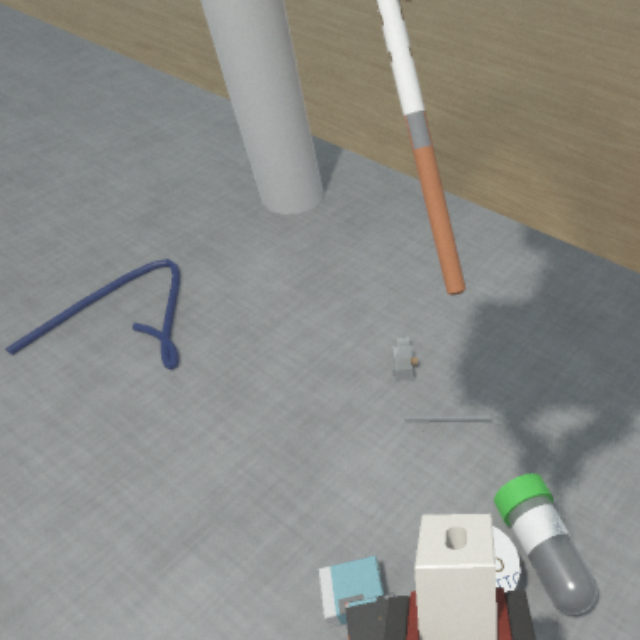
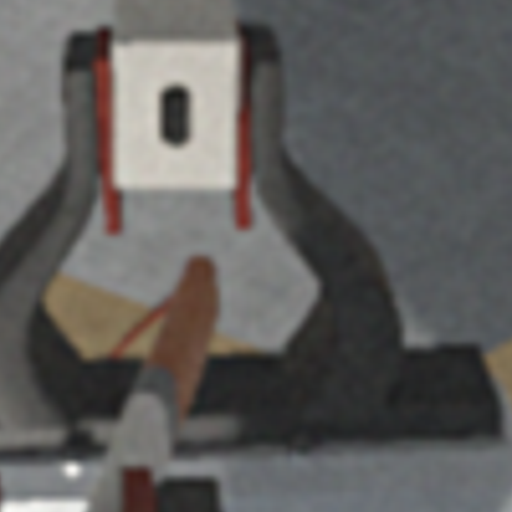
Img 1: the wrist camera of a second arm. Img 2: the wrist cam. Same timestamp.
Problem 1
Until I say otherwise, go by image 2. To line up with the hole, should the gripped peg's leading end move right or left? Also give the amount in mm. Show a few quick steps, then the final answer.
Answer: Leading end at (203, 287), hole at (175, 115)
Gap along the axis ≈ 51.2 mm
Pushed straight in, it lands at (187, 108)
Its miss has a component of 12.5 px right
Scale that way ≈ 7.58 px/mm
Offset = 12.5 / 7.58 = 1.6 mm
Answer: left, 1.6 mm
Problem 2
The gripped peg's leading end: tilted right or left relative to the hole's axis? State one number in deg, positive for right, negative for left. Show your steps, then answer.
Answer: Leading end at (203, 287)
30 mm back along its center line: (144, 443)
If it were straight, that would be at (217, 448)
The difference has a component of 72.1 px left
At about 11.54 px/mm, that's 72.1 / 11.54 = 6.2 mm
Its rear end leans asin(6.2 / 30) = 12° that way, so its leading end points right
Answer: 12
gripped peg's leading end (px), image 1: (456, 292)
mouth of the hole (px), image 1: (456, 537)
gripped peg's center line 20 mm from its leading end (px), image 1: (428, 173)
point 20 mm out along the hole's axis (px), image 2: (179, 176)
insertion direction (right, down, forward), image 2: [0.02, -0.30, 0.95]
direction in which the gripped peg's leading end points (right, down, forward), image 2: [0.22, -0.29, 0.93]
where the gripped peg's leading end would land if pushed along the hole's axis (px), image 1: (463, 535)
